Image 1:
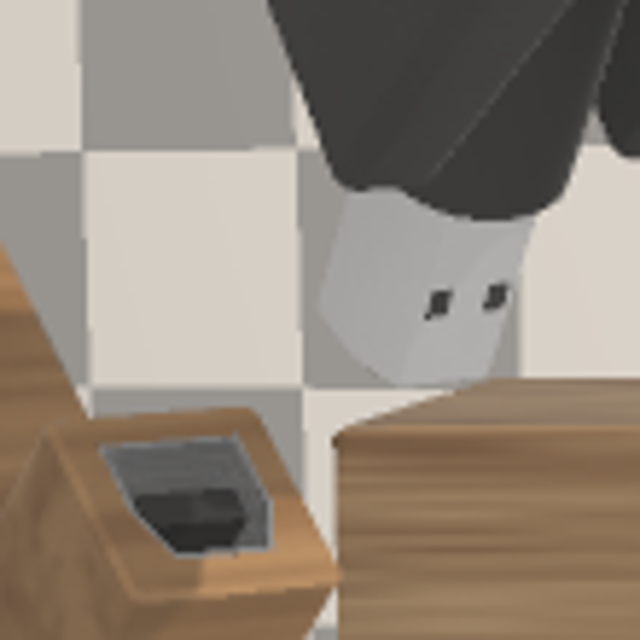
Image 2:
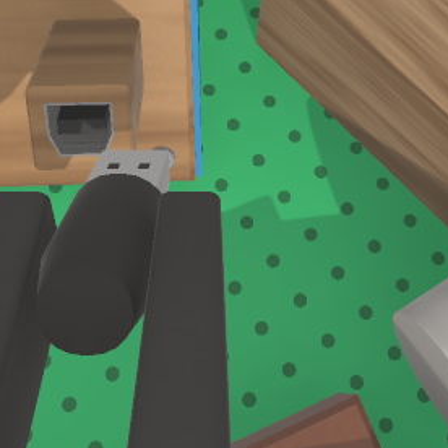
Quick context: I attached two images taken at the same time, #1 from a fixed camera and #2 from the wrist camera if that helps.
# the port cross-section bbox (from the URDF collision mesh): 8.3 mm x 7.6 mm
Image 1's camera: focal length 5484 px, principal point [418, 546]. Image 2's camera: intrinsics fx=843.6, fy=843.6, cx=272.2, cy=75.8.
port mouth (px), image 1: [196, 497]
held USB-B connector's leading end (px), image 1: [410, 344]
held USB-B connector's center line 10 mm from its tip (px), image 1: [454, 193]
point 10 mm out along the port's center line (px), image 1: [262, 374]
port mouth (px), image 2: [80, 129]
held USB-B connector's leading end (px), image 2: [137, 177]
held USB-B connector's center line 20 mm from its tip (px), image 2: [108, 251]
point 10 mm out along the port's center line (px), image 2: [70, 168]
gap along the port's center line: 12.0 mm
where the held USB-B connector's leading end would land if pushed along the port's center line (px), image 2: [142, 129]
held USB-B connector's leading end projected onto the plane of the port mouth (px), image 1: [327, 490]
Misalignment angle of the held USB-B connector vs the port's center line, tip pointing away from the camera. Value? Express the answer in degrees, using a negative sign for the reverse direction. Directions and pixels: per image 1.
-4.9
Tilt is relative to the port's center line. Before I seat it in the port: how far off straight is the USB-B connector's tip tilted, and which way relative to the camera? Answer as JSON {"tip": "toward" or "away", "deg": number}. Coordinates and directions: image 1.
{"tip": "toward", "deg": 4.9}
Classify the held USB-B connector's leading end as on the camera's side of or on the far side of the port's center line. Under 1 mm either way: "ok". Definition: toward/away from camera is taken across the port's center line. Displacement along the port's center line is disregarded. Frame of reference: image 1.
far side
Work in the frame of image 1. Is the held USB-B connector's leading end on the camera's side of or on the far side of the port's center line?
far side
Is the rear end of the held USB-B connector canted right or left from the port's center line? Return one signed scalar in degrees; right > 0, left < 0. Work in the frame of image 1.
-10.6
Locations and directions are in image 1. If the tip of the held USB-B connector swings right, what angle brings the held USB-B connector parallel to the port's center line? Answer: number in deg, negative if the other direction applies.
-10.6
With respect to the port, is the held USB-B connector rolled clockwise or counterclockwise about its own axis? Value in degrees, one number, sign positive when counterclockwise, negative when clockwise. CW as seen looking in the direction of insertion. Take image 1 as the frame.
0.0
